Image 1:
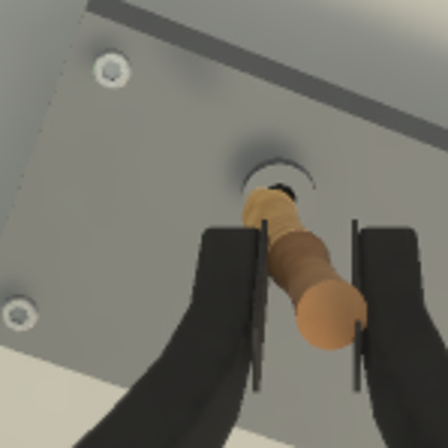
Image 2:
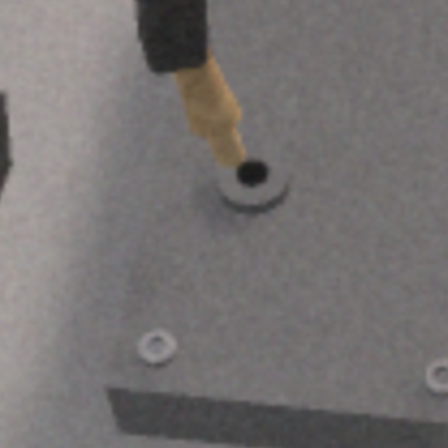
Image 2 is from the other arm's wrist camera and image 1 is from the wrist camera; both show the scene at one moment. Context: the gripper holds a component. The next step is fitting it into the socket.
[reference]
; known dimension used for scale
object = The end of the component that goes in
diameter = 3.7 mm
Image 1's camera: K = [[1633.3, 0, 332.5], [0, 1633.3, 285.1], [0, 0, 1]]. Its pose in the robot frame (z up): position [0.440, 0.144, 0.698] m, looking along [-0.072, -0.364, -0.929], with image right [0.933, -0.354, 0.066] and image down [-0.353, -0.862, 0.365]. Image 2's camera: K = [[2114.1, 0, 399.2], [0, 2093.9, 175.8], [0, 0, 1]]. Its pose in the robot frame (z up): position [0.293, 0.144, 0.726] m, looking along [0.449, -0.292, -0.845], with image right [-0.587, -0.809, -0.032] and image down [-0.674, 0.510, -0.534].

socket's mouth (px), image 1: (279, 199)
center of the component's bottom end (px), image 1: (261, 202)
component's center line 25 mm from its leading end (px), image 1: (290, 248)
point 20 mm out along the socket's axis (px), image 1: (285, 255)
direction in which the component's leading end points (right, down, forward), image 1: [-0.16, -0.24, 0.96]
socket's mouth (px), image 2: (252, 173)
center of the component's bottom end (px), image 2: (231, 157)
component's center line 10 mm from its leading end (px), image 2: (210, 108)
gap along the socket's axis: 8 mm
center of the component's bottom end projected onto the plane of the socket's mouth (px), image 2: (237, 193)
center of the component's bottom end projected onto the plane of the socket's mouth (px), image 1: (259, 181)

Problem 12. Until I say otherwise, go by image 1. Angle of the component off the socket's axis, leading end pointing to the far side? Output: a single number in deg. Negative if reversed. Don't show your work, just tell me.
7

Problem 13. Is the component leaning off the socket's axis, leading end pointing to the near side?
no

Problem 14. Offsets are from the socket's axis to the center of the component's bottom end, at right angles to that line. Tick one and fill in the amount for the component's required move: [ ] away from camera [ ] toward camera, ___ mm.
Away from camera, 3 mm

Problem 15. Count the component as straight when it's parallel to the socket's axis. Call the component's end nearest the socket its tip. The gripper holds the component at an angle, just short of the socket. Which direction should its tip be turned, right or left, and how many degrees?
Right, 6 degrees

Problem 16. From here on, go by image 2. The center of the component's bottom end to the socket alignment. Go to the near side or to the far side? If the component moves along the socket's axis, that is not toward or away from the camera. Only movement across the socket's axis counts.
far side
